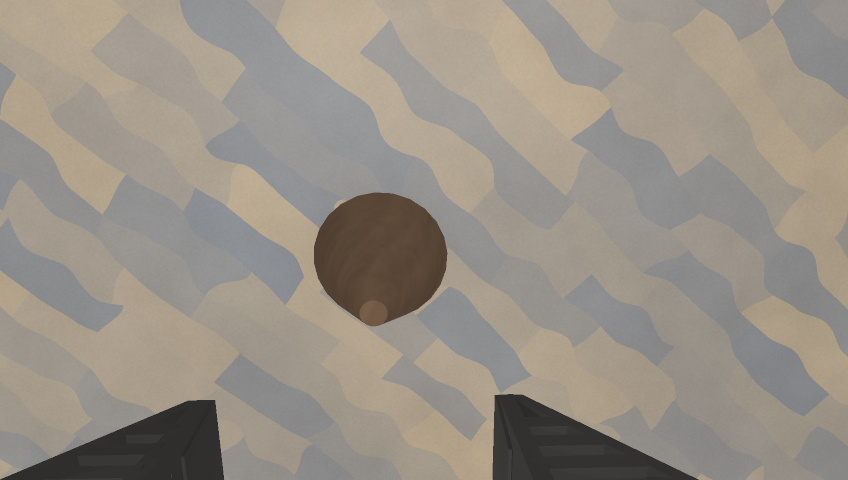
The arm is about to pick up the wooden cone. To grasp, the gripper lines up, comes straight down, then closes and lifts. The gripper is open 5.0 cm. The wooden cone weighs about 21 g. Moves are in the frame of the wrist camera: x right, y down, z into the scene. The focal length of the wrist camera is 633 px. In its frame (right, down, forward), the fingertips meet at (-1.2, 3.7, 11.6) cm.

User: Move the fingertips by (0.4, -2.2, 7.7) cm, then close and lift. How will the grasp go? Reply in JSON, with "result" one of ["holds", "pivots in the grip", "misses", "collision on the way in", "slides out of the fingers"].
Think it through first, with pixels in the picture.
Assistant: Open fingertips: (314, 290) and (478, 287)
Their height above the table: 3.2 cm
Way in: clear.
The fingers overlap it by 1.8 cm from their tips.
Width at the pads: 2.1 cm
Once gripped, the pads press on it about 20° from head-on.
Weight: about 21 g
Center of mass: (378, 271), 0.0 cm horizontally from the middle of where it's gripped
The pads can hold that.
Answer: {"result": "holds"}

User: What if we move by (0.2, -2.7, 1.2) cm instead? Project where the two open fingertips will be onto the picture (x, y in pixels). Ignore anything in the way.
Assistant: (248, 287) and (496, 283)

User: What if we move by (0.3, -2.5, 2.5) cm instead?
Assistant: (269, 292) and (494, 289)

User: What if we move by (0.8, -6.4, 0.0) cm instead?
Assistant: (262, 94) and (535, 92)
